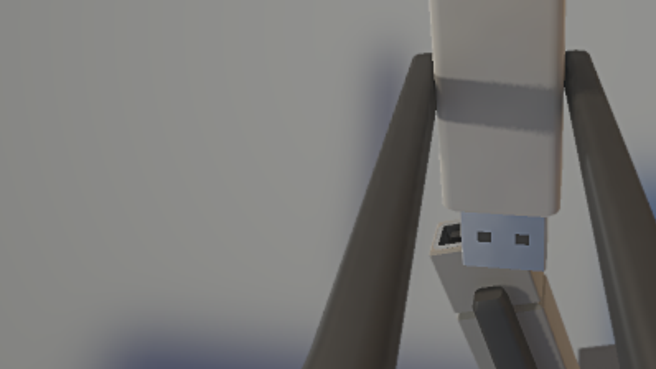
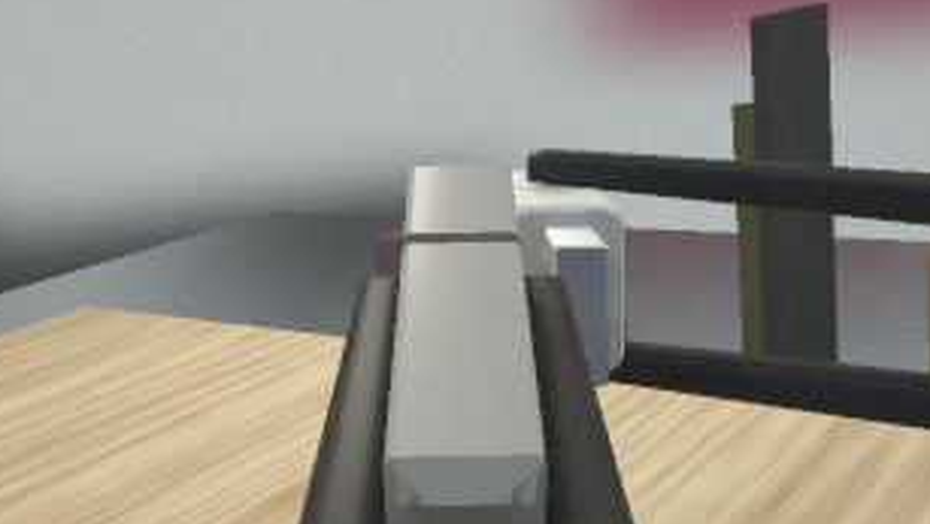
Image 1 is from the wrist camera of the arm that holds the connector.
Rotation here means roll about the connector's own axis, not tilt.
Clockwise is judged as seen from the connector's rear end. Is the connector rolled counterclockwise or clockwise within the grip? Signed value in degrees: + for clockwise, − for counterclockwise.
8
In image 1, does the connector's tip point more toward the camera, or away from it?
away
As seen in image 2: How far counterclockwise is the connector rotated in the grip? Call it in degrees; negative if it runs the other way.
8
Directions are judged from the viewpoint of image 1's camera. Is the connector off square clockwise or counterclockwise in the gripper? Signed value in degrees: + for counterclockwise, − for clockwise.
-8
